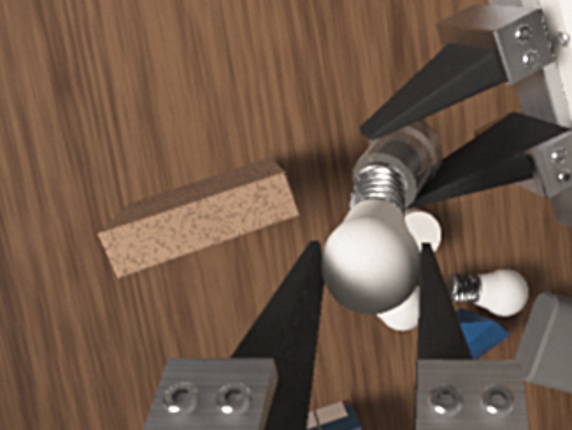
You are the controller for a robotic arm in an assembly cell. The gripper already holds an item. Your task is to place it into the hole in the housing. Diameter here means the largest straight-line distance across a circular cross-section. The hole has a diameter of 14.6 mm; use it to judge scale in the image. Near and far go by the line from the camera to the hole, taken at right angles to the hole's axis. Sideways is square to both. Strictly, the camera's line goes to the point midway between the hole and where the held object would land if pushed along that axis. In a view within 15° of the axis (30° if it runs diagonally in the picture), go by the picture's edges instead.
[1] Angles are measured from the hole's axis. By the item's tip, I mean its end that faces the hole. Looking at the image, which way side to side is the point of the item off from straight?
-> Left
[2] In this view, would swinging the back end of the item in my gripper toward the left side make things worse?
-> No
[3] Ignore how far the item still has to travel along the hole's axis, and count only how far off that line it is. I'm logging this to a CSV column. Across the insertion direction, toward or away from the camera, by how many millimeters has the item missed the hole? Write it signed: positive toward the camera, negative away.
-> 18.3
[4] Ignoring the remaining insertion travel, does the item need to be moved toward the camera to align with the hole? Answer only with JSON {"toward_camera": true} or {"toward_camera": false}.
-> {"toward_camera": false}
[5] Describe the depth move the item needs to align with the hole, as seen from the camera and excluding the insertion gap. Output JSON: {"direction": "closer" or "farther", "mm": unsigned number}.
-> {"direction": "farther", "mm": 18.3}
